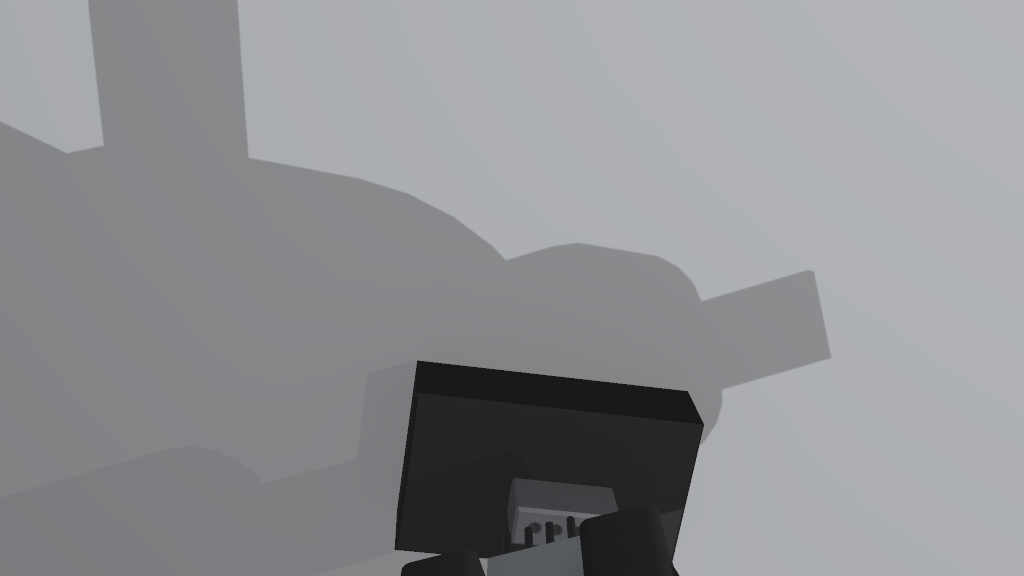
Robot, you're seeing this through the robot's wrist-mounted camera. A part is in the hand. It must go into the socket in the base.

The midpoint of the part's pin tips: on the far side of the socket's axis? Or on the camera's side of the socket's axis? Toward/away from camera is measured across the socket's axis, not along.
Camera's side

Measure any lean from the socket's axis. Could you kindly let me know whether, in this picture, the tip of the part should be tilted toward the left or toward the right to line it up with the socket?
The tip should be tilted toward the left.

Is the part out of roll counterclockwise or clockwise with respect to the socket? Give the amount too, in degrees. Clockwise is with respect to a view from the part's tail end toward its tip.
25° counterclockwise

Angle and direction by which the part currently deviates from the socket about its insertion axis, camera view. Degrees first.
25° counterclockwise

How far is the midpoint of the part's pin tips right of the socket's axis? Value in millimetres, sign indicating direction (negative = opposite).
-3.0

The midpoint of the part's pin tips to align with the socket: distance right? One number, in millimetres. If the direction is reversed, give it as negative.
3.0

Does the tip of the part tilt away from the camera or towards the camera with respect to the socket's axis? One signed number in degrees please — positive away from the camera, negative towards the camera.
0

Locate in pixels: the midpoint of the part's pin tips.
[538, 527]

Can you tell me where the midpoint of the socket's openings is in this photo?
[565, 531]

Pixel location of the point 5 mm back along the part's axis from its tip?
[539, 552]

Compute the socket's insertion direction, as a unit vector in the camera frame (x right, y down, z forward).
[-0.06, -0.34, 0.94]

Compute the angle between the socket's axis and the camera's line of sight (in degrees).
33

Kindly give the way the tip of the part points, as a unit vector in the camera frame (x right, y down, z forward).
[0.00, -0.35, 0.94]

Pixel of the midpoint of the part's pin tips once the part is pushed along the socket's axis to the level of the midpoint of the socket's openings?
[537, 517]

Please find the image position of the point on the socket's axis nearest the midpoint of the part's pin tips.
[567, 541]

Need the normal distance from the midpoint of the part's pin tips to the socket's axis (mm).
4.0
